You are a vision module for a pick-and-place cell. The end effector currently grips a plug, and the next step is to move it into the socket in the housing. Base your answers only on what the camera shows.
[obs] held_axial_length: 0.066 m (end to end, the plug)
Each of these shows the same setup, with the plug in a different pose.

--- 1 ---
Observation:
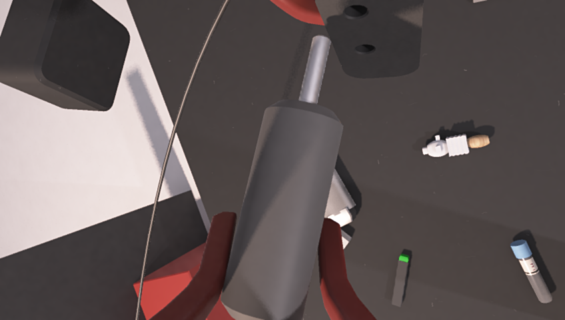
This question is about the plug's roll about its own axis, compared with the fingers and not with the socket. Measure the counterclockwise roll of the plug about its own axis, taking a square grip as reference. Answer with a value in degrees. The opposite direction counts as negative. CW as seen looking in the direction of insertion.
0
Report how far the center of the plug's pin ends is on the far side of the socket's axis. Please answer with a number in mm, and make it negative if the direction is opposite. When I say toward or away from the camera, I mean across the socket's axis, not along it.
1.8
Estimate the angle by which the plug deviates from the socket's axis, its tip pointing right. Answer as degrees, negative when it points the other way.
10
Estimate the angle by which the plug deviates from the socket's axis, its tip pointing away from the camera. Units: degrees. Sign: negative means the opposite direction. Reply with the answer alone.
-2
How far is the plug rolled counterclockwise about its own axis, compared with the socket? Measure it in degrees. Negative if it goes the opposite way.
-20
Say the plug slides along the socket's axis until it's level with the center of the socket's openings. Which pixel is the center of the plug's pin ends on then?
(318, 36)

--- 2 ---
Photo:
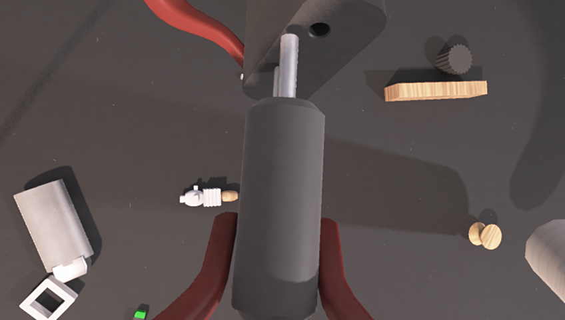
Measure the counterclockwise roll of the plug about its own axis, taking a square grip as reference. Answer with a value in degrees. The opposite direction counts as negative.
-5
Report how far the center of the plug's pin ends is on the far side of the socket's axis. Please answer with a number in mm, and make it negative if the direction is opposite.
-2.4
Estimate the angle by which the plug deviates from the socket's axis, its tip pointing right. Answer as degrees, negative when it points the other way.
3
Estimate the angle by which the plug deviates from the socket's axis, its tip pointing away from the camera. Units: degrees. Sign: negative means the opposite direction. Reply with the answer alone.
-11
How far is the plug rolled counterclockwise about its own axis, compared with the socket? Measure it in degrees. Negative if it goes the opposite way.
20
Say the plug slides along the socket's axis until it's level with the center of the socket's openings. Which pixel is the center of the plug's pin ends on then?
(285, 46)

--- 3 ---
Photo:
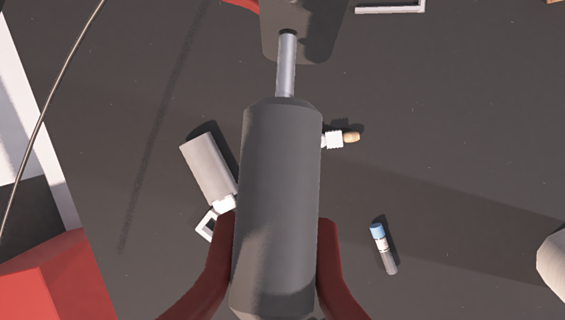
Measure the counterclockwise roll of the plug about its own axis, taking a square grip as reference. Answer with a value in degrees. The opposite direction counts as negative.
0
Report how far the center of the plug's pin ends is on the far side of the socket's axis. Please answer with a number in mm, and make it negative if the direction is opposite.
0.0
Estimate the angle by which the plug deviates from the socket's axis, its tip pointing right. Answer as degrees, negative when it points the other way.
0
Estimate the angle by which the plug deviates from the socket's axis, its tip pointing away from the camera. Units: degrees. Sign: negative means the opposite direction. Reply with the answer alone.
0
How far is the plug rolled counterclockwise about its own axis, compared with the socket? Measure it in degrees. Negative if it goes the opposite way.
0
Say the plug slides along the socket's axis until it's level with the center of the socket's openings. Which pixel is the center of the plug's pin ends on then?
(289, 16)

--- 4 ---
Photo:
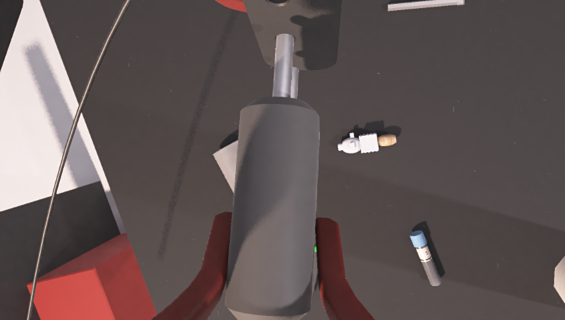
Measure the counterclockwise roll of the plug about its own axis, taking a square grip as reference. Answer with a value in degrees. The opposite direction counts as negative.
7
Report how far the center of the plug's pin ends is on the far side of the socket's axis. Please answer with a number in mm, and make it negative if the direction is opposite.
6.7
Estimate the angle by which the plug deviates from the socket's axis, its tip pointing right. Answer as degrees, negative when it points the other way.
0
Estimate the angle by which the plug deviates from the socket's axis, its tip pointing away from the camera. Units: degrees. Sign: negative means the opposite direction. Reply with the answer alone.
0
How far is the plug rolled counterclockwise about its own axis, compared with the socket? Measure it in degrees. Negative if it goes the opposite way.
0
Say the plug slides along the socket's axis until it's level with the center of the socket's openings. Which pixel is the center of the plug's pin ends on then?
(289, 34)

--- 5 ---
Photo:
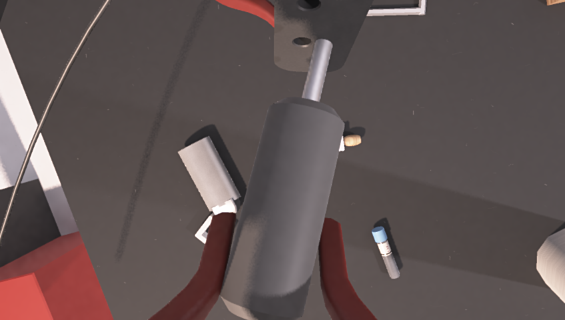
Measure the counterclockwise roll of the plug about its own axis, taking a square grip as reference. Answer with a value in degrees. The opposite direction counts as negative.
0
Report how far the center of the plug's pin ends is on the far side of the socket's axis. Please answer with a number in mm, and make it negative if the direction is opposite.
4.6
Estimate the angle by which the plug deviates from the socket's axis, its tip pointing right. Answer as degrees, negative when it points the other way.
11
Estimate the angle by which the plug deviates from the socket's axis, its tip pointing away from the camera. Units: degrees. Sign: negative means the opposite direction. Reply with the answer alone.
2
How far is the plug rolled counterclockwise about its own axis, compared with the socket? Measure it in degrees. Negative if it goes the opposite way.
1
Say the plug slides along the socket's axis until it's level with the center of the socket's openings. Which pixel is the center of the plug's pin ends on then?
(320, 34)

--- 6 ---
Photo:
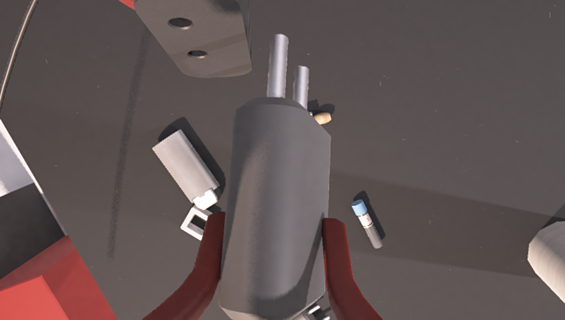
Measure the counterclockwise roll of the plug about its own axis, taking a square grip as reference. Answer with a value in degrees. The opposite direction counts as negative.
21
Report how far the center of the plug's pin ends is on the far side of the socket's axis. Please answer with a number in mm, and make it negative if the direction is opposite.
0.6
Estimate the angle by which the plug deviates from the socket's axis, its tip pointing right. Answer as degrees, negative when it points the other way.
7
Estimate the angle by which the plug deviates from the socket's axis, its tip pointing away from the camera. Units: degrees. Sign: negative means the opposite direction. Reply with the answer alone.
3
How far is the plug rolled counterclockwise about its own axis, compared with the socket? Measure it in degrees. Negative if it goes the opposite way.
21
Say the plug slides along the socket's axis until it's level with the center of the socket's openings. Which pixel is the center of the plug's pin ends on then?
(290, 39)

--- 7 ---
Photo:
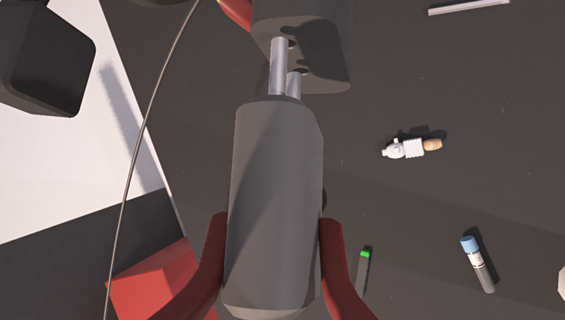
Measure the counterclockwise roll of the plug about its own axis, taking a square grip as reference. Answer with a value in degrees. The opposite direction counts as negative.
14
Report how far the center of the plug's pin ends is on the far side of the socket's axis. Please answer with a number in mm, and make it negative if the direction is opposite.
-8.3
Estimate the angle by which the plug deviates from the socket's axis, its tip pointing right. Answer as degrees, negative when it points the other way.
-1
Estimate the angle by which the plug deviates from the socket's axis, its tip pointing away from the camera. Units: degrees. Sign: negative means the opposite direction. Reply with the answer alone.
4
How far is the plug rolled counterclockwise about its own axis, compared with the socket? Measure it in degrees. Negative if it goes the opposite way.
-2
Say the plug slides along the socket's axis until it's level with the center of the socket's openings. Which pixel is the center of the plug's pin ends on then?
(288, 45)

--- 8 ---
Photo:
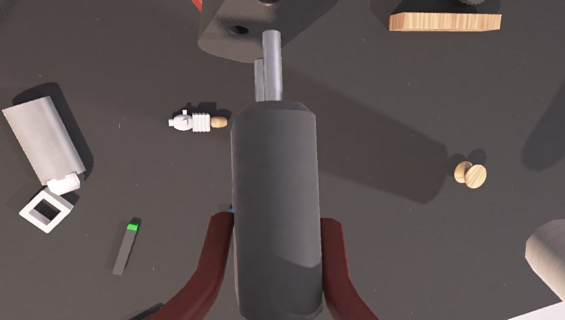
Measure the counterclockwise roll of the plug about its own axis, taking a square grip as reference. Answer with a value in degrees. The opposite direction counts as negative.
-10
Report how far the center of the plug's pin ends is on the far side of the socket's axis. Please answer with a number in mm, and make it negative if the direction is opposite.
1.3
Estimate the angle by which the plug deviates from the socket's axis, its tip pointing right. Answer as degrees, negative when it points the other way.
-7
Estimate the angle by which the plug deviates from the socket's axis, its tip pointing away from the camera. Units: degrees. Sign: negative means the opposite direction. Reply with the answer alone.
-3
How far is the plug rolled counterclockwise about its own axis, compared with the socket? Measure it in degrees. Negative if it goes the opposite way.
17
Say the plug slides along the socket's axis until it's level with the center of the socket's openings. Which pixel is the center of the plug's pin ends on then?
(268, 20)
